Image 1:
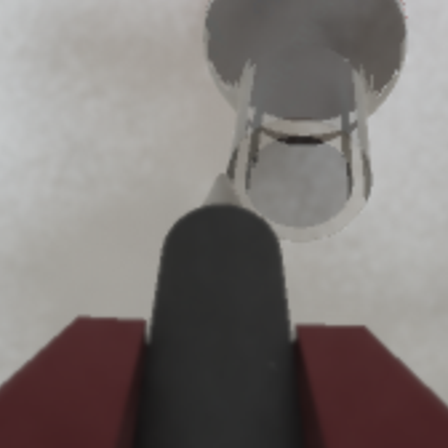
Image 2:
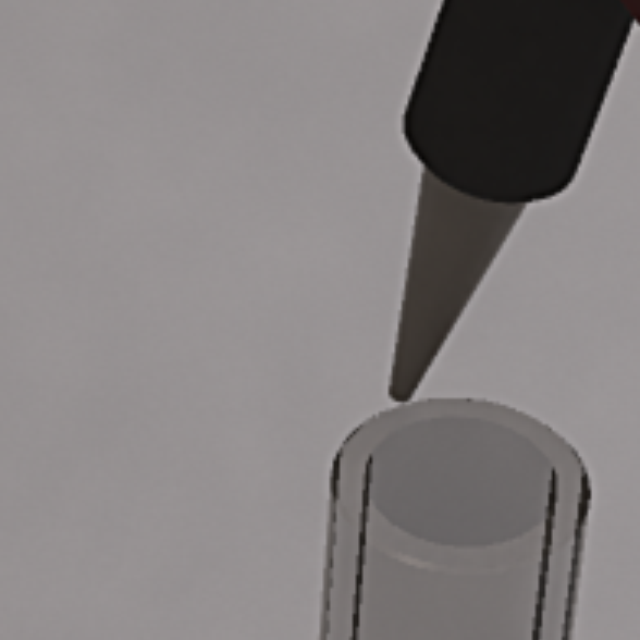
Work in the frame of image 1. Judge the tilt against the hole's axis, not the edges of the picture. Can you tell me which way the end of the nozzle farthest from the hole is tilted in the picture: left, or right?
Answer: Right

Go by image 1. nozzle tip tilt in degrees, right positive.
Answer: -4

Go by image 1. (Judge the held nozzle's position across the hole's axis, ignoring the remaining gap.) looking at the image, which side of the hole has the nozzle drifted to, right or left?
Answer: left

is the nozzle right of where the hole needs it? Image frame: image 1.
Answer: no

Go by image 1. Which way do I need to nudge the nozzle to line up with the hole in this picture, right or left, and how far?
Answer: Right, 11 mm

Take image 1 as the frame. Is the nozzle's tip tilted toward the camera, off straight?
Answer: No.
